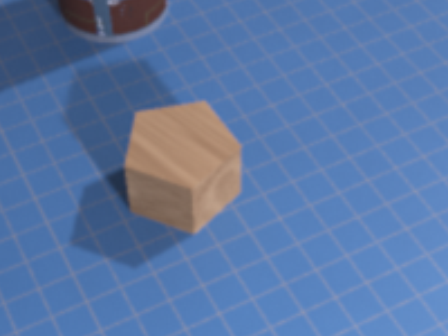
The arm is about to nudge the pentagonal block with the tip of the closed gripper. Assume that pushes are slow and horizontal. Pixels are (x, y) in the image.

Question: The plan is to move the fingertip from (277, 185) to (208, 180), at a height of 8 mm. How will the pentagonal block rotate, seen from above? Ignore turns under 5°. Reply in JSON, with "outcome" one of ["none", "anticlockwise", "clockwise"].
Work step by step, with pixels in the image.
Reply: In the image, it goes mostly left.
The center of mass is at (181, 165). Projected to the push's height, it's at (182, 178).
The push's line passes through the center of mass.
Pushing left, through the center of mass, slides it with almost no turn.
Answer: {"outcome": "none"}
